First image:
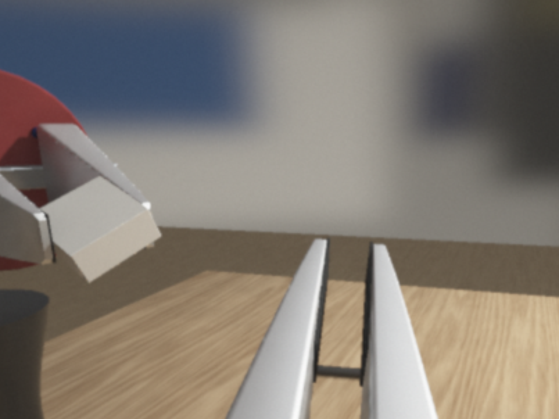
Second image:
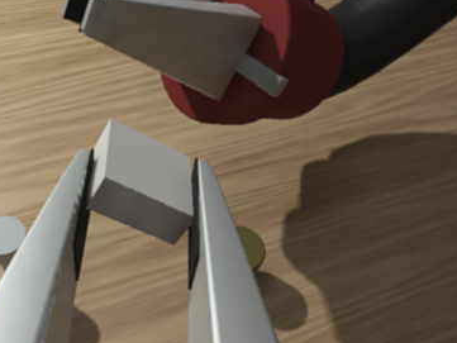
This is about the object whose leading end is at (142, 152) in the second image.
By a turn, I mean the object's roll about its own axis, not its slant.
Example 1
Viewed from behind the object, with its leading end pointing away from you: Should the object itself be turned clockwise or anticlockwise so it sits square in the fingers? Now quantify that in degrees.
Anticlockwise, 25 degrees
